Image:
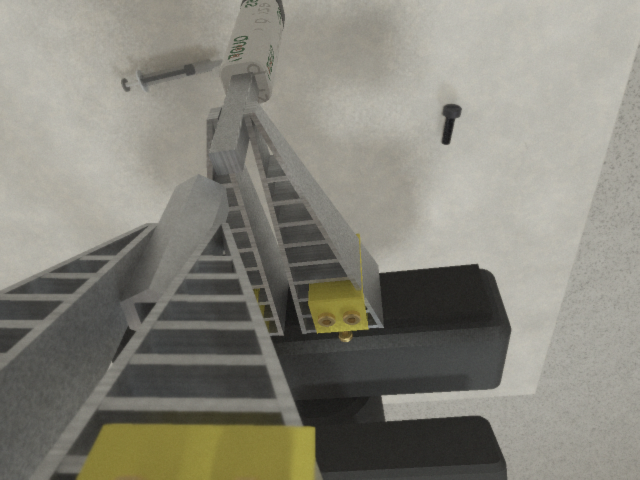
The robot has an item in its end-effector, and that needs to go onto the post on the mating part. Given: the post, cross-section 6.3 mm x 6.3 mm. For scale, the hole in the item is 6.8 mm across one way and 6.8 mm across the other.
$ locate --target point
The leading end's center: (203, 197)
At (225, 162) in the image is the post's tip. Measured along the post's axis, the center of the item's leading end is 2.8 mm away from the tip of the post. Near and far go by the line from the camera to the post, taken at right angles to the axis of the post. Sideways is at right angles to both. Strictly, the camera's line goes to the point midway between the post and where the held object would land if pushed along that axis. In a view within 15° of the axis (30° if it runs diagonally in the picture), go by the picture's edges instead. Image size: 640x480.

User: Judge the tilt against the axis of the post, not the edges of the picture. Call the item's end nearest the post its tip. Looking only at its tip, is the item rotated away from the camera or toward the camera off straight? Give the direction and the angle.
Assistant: Away from the camera, 8°
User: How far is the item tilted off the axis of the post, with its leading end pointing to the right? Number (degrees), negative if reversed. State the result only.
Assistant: 3
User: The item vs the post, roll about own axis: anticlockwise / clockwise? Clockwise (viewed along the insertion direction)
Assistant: clockwise
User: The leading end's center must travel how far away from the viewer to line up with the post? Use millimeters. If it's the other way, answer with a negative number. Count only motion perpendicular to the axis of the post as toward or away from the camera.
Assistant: -9.7
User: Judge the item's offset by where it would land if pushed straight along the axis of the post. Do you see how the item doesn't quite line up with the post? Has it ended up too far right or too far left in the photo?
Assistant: It's ended up too far left.
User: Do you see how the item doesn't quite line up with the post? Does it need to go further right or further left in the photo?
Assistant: It needs to go further right.
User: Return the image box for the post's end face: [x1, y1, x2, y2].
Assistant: [207, 149, 243, 175]
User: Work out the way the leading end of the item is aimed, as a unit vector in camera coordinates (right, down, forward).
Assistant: [0.02, -0.62, 0.78]
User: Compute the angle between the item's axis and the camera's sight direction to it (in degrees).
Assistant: 36°
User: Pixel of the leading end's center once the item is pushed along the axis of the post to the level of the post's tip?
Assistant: (205, 189)
